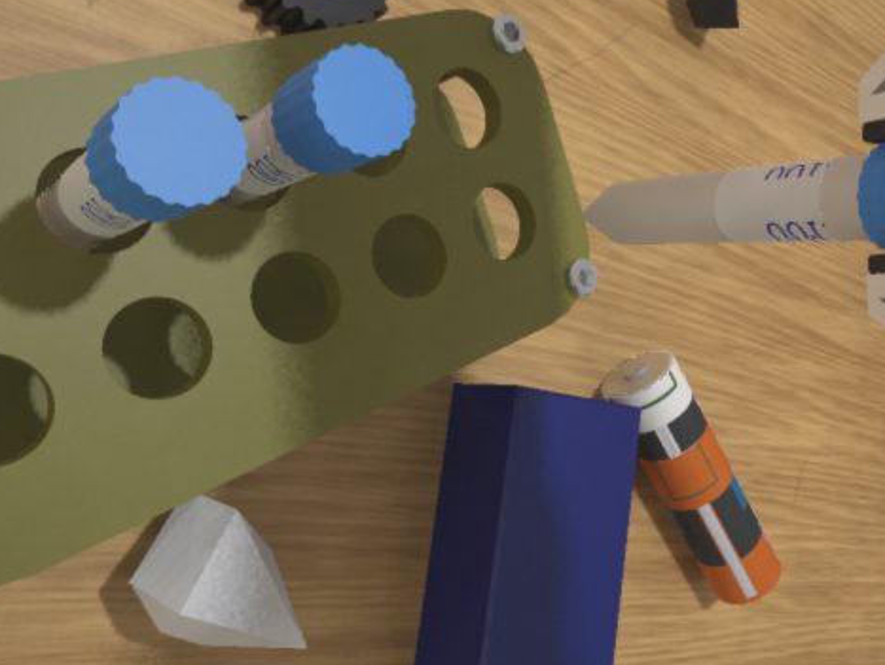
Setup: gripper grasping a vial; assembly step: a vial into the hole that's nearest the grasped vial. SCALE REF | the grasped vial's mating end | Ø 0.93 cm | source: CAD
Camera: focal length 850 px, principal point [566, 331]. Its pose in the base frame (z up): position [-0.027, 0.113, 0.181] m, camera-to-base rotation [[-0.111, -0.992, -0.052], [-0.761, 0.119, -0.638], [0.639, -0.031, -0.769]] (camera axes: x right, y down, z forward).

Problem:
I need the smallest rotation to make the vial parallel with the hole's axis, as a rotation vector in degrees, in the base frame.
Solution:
[4, 5, 0]
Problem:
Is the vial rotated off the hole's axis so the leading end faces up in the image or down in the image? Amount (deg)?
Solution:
Up, 5 degrees
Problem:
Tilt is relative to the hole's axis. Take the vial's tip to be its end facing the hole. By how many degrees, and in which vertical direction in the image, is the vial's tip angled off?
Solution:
5° up
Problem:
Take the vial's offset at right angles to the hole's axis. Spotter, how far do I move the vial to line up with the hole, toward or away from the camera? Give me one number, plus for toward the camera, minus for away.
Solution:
+4.1 mm
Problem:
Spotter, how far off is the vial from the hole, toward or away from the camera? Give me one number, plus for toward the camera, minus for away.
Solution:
-4.1 mm
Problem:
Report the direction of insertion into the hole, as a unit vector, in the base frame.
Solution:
[0.00, 0.00, -1.00]
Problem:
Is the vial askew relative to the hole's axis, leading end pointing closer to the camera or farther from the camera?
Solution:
Farther
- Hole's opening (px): [505, 221]
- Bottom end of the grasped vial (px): [588, 215]
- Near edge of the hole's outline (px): [473, 228]
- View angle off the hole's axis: 37 degrees
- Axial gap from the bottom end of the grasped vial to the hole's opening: 16.1 mm
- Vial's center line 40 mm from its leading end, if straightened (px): [810, 169]
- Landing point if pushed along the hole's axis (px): [526, 228]
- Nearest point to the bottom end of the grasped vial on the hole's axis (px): [567, 207]
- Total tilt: 7 degrees
